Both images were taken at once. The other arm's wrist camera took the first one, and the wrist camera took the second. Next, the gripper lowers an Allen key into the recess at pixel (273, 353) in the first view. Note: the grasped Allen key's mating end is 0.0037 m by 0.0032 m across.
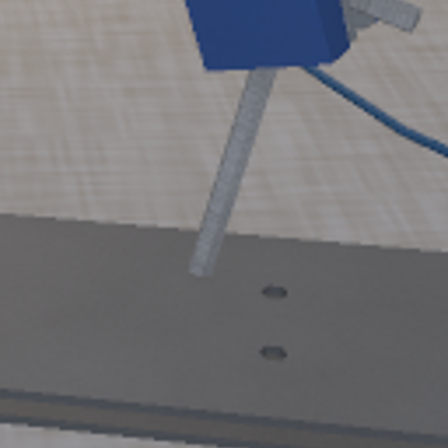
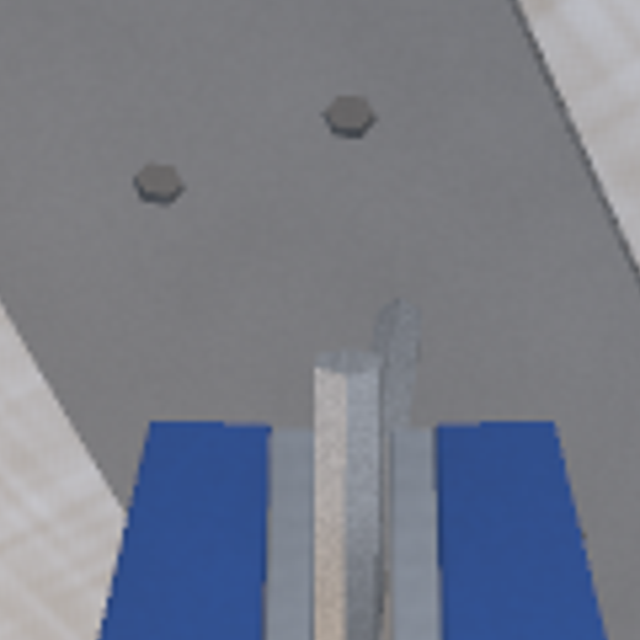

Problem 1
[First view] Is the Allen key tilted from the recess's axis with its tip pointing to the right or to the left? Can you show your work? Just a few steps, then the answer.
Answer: Tip at (199, 271)
30 mm back along its center line: (257, 89)
If it were straight, that would be at (211, 82)
The difference has a component of 46.2 px to the right
At about 7.55 px/mm, that's 46.2 / 7.55 = 6.1 mm
Its rear end leans asin(6.1 / 30) = 12° that way, so its tip points to the left
So: left
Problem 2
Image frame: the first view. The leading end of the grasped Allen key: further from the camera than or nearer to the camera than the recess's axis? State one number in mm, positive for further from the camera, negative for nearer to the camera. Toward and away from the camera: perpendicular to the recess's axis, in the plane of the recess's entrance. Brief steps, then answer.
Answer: The first view: tip at (199, 271), recess at (273, 353)
The second view: tip at (400, 319), recess at (349, 117)
Let g be the gap along the axis, d the offset away from the first view's camera, and s the offset to the right in the first view
s ≈ -11.4 mm
In the first view it looks 10.4 mm out along the axis: 0.82 g + 0.58 d + 0.02 s = 10.4
In the second view it looks 3.8 mm across the axis (right is positive): -0.92 d - 0.39 s = 3.8
Solving: g = 12.5 mm, d = 0.7 mm
So: 0.7
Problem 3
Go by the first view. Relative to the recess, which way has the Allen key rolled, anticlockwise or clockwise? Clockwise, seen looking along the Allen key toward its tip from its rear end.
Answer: clockwise
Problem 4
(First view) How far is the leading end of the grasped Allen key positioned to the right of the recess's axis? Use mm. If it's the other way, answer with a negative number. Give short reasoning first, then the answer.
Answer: Tip at (199, 271), recess at (273, 353)
Gap along the axis ≈ 12.4 mm
Pushed straight in, it lands at (195, 342)
Its miss has a component of 79.1 px to the left
Scale that way ≈ 6.96 px/mm
Offset = 79.1 / 6.96 = 11.4 mm
So: -11.4
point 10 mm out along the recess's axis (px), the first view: (278, 295)
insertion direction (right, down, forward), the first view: [0.01, 0.90, 0.44]
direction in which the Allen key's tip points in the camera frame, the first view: [-0.19, 0.86, 0.47]
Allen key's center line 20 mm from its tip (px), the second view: (381, 429)
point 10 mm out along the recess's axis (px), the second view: (349, 179)
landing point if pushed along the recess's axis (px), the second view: (397, 235)
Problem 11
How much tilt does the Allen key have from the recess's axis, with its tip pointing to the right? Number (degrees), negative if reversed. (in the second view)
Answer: 4
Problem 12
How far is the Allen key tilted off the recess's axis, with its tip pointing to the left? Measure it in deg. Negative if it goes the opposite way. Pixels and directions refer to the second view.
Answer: -4
